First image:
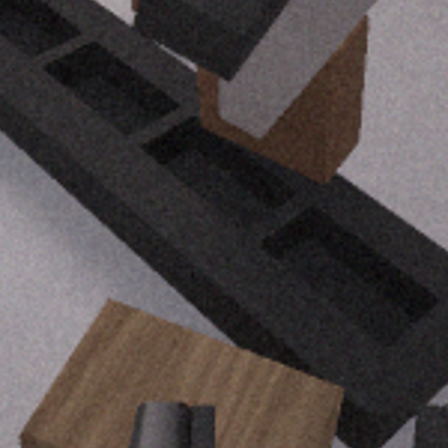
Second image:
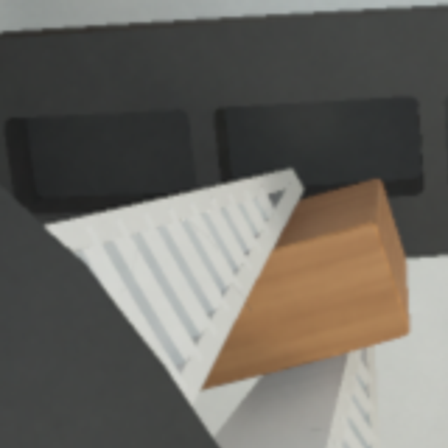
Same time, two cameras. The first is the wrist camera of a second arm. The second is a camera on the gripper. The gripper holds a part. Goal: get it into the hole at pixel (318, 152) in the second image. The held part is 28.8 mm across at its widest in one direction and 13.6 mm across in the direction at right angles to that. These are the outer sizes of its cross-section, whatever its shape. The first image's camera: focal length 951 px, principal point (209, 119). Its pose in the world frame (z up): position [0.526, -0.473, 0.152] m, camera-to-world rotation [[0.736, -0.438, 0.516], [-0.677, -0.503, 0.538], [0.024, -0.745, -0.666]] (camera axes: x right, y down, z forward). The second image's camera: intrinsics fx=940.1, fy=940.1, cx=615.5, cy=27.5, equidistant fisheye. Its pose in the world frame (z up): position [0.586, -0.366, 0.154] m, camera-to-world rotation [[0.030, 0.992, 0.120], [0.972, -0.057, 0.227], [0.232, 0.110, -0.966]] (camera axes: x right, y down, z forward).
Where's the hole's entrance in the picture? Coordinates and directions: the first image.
(217, 169)
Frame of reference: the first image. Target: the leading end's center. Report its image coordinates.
(279, 133)
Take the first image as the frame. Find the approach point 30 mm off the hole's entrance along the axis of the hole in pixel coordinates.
(222, 47)
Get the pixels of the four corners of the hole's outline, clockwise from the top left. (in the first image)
(138, 147), (193, 114), (298, 193), (243, 232)
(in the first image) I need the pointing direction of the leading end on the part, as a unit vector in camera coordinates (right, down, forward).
[0.06, 0.69, 0.72]
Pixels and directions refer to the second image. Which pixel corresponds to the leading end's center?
(299, 249)
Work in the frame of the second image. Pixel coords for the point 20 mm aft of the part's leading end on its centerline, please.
(282, 286)
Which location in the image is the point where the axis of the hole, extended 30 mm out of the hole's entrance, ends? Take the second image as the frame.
(299, 215)
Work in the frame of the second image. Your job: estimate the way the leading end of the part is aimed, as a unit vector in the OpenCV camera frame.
[-0.23, 0.01, 0.97]
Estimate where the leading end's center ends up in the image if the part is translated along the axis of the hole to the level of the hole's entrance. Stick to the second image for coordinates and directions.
(301, 239)
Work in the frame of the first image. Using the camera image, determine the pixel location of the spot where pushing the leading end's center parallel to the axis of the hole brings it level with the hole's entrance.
(277, 149)
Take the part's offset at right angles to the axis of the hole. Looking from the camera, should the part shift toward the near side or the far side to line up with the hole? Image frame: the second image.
Near side
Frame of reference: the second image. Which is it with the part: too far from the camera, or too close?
Too far from the camera, 14 mm.
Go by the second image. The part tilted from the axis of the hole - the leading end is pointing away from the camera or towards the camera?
Away
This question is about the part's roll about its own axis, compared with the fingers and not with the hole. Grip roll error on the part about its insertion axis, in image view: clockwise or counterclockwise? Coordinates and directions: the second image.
clockwise
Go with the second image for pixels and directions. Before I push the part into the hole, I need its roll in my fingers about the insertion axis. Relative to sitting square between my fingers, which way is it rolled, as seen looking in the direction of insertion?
Clockwise
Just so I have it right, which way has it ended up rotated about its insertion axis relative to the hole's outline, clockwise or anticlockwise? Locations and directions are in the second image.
Anticlockwise
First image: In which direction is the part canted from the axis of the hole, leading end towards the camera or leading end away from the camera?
Away
